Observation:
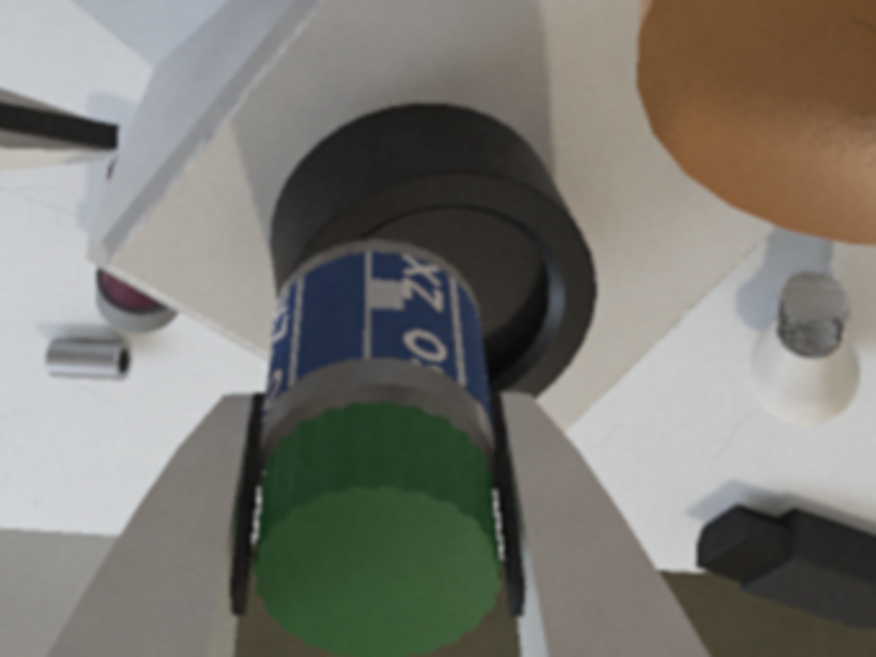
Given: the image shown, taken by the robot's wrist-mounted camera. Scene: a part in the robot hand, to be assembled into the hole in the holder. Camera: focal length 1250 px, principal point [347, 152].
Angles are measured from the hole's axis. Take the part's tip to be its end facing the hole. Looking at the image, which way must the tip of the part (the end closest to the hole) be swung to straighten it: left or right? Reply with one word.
left
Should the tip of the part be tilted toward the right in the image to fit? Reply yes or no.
no
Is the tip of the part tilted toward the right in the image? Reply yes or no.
yes
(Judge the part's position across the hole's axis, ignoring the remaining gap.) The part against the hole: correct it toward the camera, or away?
away
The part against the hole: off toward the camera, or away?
toward the camera
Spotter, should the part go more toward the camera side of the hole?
No
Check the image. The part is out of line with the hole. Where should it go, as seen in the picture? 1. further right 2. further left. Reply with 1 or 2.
1
